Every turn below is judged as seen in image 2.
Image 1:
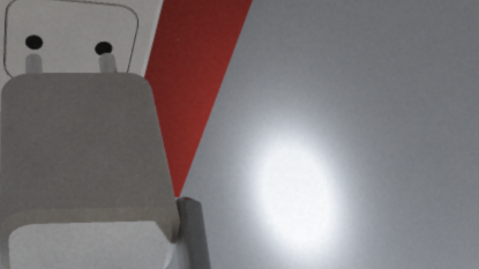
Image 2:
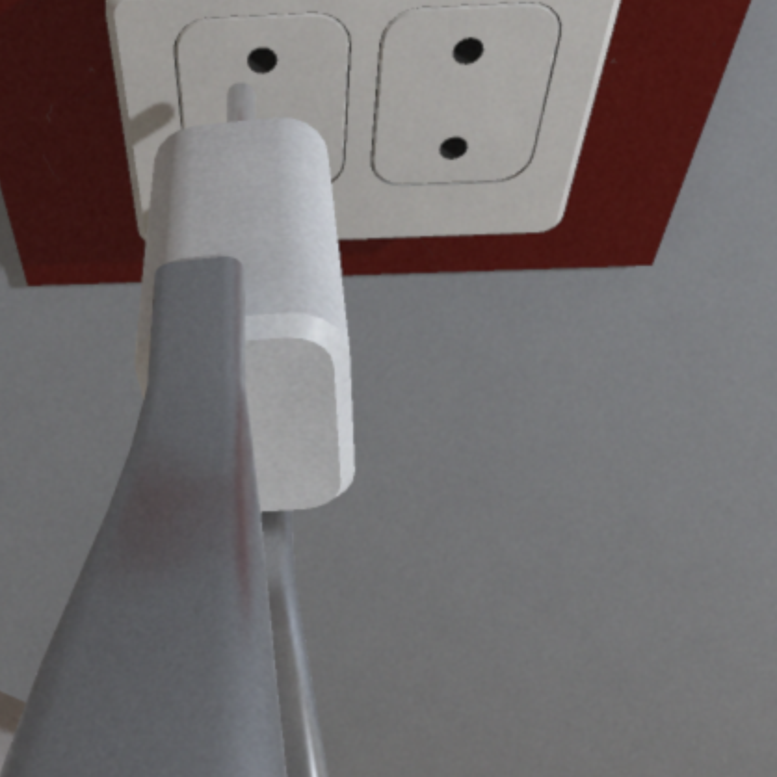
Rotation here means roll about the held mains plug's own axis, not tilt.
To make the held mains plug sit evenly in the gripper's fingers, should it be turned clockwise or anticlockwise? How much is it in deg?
anticlockwise, 3°
